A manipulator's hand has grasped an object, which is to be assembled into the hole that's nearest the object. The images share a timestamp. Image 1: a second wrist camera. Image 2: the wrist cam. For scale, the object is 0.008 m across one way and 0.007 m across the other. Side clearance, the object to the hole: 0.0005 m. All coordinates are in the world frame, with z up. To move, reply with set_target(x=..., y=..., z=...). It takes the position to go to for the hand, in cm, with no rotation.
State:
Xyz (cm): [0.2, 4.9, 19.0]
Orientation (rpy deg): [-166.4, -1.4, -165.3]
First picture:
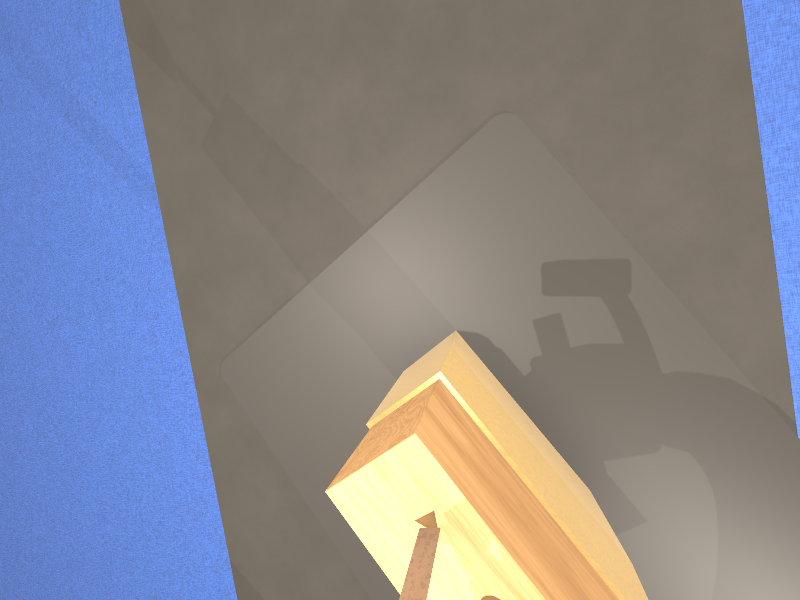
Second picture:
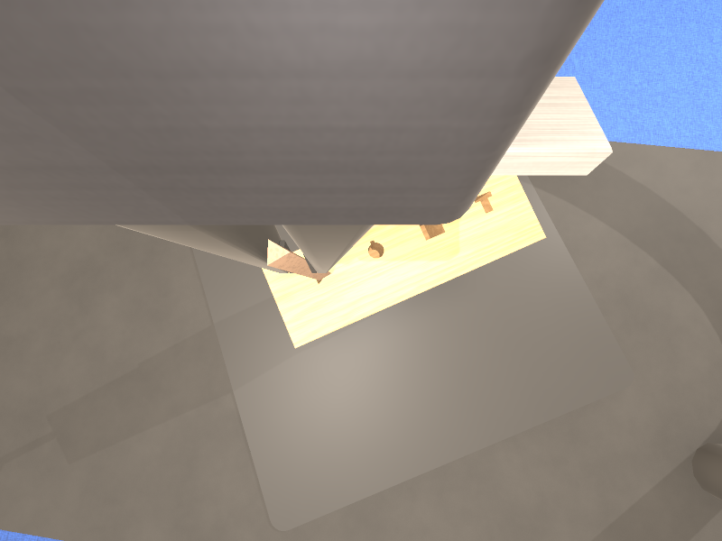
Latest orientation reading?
[-166.4, -1.4, -165.3]
